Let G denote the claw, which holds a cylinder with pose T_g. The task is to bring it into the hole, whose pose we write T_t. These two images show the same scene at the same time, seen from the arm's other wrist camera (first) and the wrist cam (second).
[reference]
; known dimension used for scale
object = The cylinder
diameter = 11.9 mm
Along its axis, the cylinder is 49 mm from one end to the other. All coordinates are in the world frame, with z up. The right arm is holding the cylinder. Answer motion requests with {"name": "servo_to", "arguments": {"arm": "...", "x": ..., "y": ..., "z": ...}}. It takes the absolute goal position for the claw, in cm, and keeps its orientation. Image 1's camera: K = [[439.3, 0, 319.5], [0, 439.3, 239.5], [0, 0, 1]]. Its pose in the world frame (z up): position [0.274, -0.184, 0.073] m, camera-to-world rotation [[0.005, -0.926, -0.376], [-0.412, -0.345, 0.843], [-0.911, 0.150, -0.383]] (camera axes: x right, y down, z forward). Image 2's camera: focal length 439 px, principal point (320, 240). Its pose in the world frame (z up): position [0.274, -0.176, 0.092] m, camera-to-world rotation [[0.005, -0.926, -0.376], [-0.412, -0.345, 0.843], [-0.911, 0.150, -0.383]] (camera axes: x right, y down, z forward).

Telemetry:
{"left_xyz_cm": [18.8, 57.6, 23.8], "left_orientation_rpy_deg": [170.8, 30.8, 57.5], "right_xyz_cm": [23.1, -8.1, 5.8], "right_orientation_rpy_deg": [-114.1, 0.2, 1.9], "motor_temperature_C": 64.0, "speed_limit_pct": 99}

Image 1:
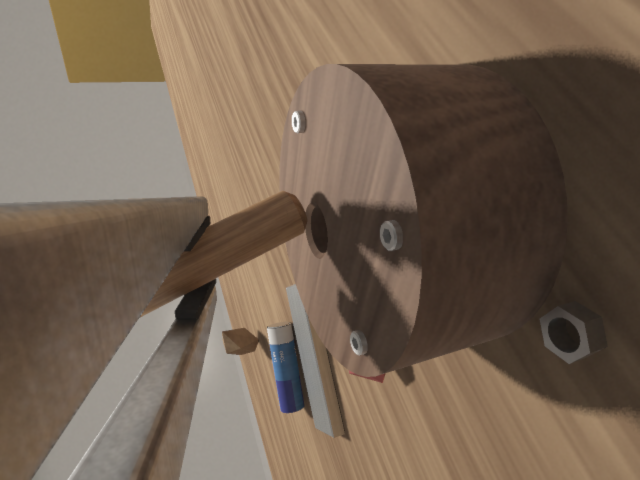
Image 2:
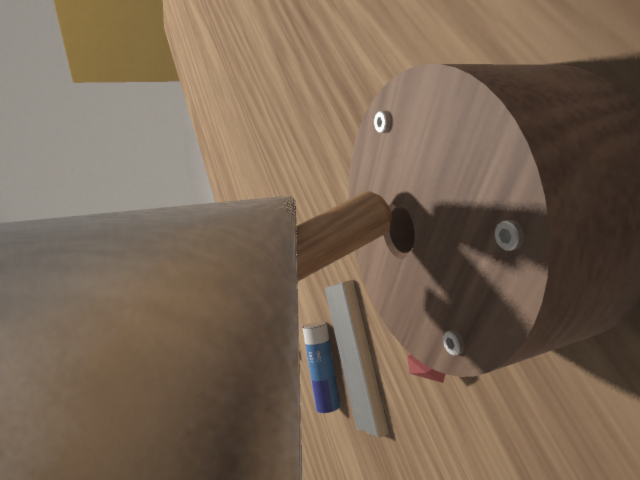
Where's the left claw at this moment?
[18.8, 57.6, 23.8]

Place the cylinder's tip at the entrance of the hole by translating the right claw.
{"name": "servo_to", "arguments": {"arm": "right", "x": 22.5, "y": -8.3, "z": 5.5}}

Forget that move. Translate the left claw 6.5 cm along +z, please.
{"name": "servo_to", "arguments": {"arm": "left", "x": 18.8, "y": 57.6, "z": 30.3}}
